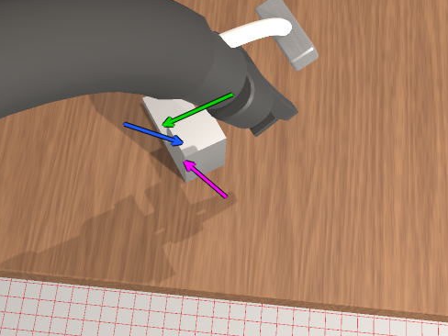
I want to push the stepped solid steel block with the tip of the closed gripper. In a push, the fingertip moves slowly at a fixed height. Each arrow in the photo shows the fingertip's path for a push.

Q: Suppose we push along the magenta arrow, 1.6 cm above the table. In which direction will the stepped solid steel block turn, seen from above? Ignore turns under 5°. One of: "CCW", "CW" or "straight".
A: CW
